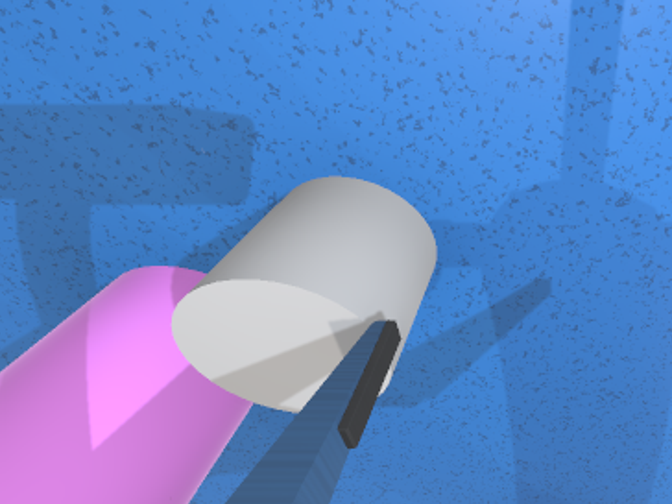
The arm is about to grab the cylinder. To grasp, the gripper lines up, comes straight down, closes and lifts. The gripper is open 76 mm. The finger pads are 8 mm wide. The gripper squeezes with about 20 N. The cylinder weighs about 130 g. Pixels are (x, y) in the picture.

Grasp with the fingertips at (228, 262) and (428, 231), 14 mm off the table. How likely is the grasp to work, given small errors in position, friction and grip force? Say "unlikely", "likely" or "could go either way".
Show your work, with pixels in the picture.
Way in: clear.
The fingers overlap it by 39 mm from their tips.
Width at the pads: 58 mm
Once gripped, the pads press on it about 10° from head-on.
Weight: about 130 g
Center of mass: (327, 291), 10 mm horizontally from the middle of where it's gripped
The pads can hold that.
Answer: likely
